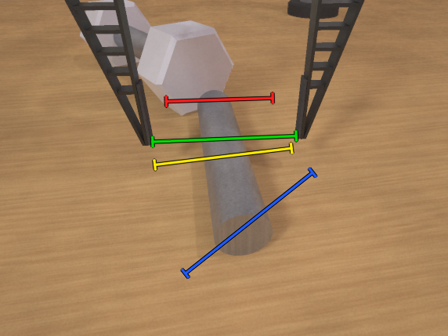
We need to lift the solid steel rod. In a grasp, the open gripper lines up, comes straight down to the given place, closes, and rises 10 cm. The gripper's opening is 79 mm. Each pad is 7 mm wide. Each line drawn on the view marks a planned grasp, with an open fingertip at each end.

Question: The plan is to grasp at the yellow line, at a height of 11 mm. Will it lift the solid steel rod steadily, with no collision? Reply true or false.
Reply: true
